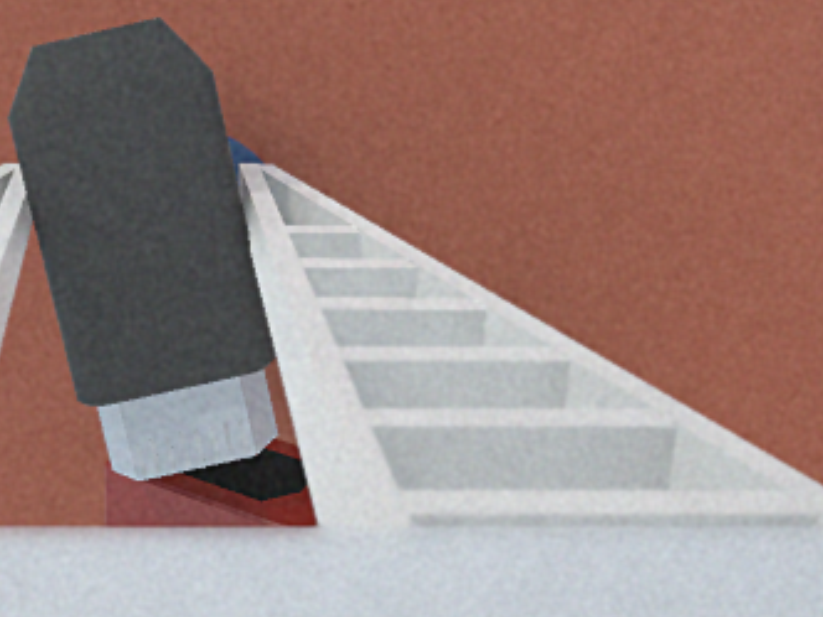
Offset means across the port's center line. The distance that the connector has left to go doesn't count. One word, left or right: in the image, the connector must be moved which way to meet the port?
right
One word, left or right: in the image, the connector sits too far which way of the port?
left
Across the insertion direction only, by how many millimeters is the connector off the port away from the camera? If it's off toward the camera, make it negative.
-5.6 mm
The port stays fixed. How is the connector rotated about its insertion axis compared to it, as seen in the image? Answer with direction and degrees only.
counterclockwise 33 degrees
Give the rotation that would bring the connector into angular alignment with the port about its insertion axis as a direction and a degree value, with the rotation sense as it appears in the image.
clockwise 33 deg
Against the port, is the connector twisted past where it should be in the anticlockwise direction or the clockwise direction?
anticlockwise
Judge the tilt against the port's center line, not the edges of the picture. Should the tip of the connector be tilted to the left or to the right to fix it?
The tip should be tilted to the left.
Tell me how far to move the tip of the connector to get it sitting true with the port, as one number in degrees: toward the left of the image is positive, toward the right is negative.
14°
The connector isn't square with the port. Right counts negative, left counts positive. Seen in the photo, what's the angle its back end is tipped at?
14°
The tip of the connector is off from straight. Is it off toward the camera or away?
toward
